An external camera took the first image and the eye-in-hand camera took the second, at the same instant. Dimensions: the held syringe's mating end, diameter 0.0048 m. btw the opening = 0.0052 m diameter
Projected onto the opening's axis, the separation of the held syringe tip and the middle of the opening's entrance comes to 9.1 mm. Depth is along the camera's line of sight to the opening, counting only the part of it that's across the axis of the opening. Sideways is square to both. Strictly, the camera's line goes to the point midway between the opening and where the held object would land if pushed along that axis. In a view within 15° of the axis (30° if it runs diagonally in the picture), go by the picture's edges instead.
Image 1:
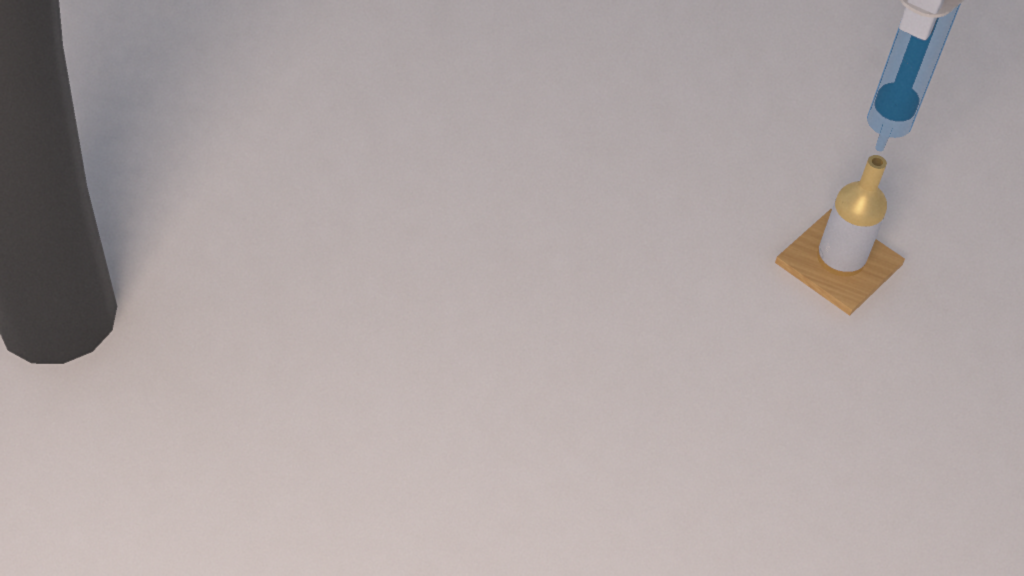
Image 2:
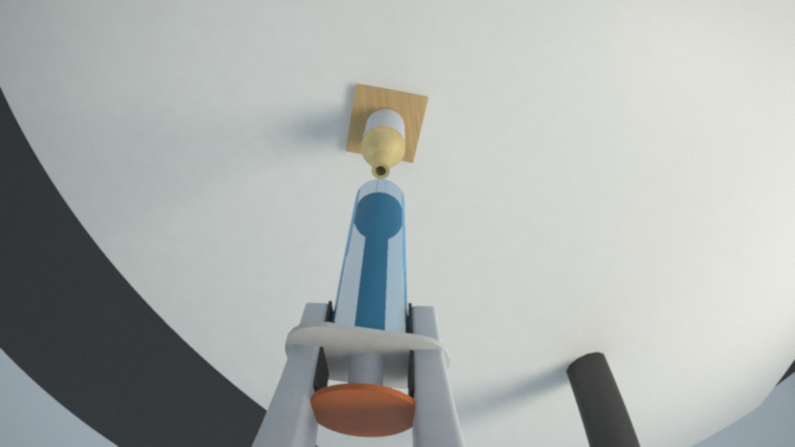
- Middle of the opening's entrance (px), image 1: (877, 161)
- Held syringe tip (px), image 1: (879, 148)
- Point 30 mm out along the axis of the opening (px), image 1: (894, 115)
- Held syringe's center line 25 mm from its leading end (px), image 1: (894, 109)
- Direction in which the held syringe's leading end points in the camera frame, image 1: [-0.05, 0.61, 0.79]
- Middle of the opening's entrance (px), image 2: (380, 171)
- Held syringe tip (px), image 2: (381, 181)
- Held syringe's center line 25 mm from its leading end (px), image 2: (379, 210)
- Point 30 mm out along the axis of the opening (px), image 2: (377, 203)
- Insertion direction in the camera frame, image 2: [0.00, -0.55, 0.83]
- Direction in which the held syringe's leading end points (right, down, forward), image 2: [0.00, -0.55, 0.83]
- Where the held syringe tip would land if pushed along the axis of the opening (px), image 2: (382, 173)
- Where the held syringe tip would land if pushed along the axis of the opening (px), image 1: (874, 162)

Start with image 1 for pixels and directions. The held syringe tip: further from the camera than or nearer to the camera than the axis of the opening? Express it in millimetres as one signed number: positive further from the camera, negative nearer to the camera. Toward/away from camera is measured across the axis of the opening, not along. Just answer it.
-0.7

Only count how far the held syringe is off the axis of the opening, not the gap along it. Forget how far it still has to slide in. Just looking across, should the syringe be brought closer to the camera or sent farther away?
farther away

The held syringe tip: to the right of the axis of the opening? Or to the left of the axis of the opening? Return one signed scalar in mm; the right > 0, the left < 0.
-1.2

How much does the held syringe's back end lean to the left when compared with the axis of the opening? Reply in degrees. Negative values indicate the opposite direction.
0

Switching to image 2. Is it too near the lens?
No

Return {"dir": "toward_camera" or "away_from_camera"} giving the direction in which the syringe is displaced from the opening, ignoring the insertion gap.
{"dir": "away_from_camera"}
